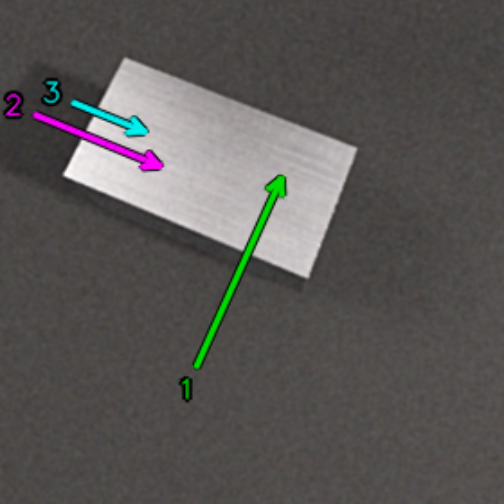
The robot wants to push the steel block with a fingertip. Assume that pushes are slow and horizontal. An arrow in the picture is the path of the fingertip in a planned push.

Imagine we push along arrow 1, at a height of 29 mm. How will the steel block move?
It slides, and turns counterclockwise by about 40° (seen from above).
